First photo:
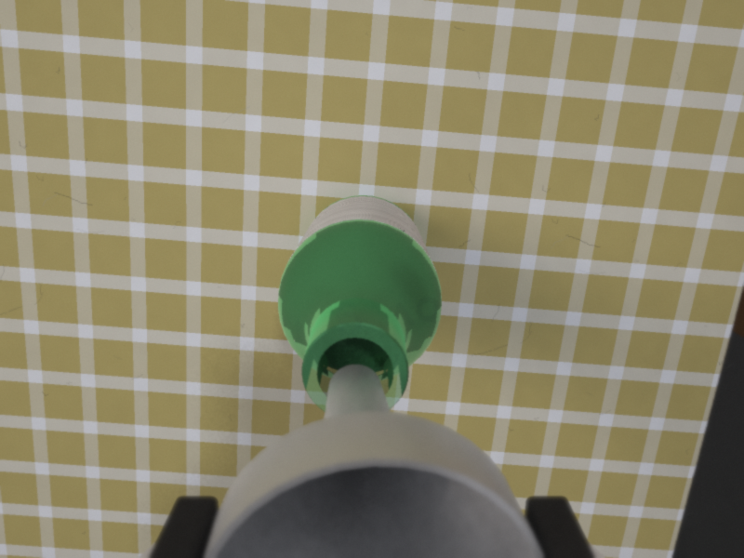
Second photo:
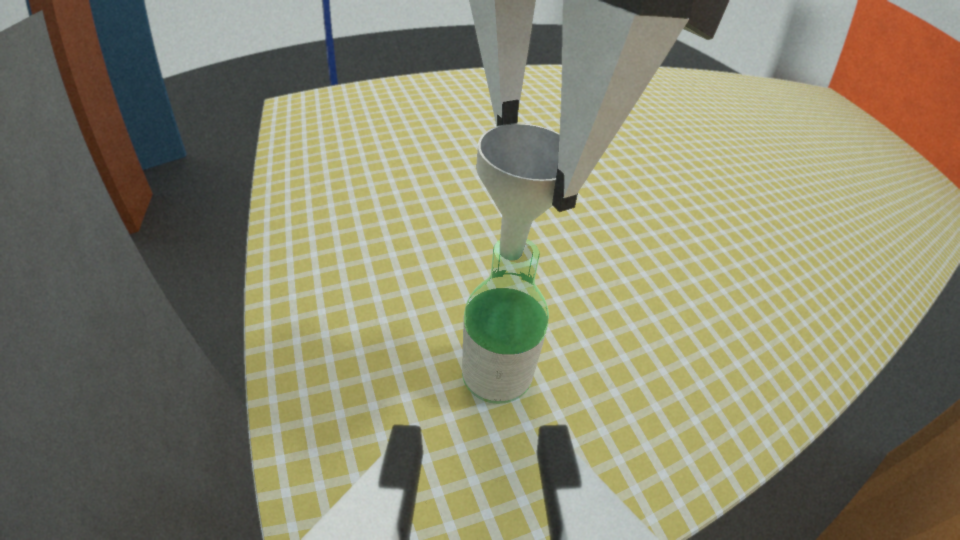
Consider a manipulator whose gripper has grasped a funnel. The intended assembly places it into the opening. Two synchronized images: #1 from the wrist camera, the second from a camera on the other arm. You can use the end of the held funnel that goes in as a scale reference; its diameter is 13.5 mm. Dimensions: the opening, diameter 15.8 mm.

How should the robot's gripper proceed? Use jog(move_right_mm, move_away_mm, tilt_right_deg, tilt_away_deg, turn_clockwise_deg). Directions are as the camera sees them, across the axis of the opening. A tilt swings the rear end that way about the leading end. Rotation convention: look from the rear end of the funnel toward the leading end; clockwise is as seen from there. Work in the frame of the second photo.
jog(2.6, 1.7, -2, 3, 0)
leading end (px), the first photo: (355, 388)
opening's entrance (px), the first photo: (355, 373)
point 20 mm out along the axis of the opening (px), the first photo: (351, 422)
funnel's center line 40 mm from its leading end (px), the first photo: (366, 517)
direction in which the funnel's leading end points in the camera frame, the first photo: [-0.07, -0.26, 0.96]
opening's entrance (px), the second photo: (516, 250)
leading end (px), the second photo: (510, 251)
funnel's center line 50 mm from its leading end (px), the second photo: (527, 163)
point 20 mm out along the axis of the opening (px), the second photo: (521, 217)
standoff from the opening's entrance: 1 mm
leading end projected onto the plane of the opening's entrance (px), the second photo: (510, 252)
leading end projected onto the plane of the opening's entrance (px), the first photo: (355, 387)
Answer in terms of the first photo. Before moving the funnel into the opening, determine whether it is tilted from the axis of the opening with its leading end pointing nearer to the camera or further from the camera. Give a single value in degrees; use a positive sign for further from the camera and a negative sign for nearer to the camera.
0
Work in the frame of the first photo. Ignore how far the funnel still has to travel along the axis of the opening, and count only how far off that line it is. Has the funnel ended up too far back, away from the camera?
Yes
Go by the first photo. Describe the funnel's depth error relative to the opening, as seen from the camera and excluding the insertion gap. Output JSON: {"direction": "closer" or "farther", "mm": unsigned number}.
{"direction": "farther", "mm": 3}
